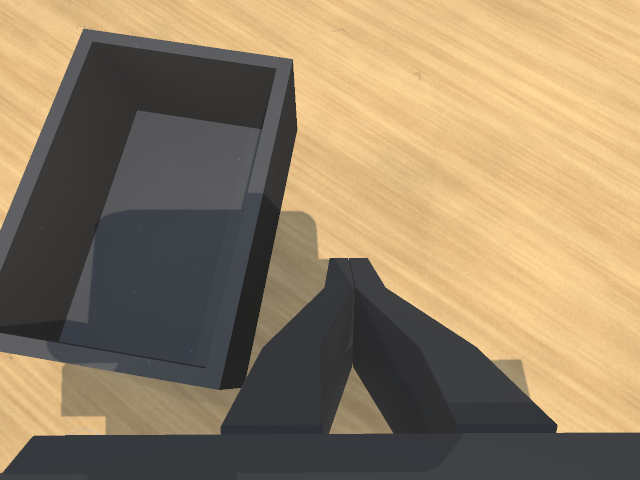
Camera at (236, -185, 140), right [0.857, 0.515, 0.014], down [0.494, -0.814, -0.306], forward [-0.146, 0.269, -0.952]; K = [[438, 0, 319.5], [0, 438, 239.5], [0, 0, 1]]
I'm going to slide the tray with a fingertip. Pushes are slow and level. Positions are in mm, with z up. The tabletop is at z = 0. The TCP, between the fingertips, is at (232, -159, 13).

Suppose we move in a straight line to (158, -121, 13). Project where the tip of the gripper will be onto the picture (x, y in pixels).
(215, 88)

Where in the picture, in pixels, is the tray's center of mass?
(169, 216)

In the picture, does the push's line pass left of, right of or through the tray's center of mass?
Right of it

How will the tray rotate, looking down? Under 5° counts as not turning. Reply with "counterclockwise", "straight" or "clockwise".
counterclockwise
